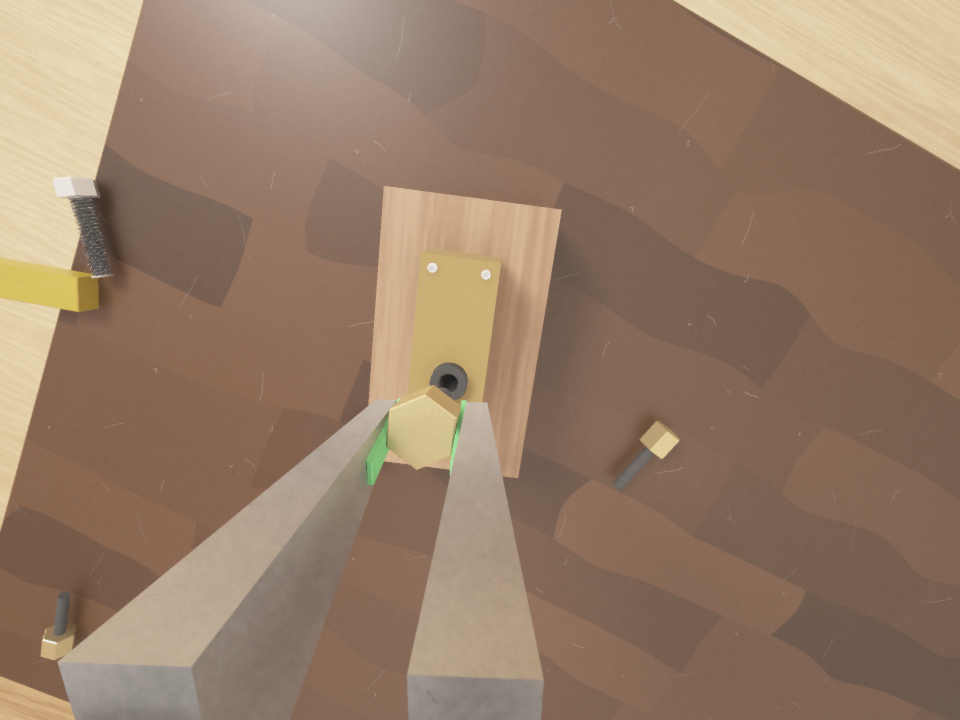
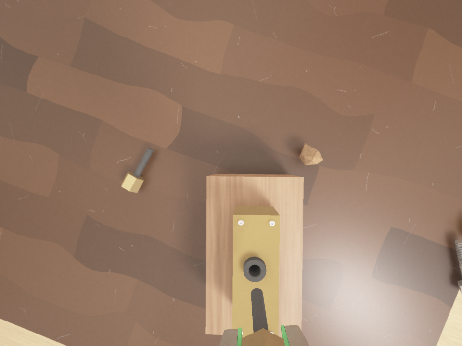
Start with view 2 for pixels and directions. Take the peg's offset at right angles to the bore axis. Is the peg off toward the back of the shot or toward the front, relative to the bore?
Toward the back
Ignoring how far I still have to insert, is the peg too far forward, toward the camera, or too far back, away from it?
It's too far back.
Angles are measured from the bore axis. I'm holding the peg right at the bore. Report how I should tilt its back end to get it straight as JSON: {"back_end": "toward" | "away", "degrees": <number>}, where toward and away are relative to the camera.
{"back_end": "toward", "degrees": 9}
